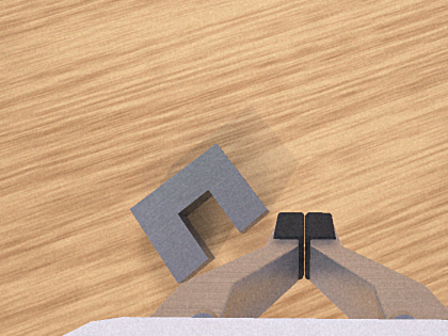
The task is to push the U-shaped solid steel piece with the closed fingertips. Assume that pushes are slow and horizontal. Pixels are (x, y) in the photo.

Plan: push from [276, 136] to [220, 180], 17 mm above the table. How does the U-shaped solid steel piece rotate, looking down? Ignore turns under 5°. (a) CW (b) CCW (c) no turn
c
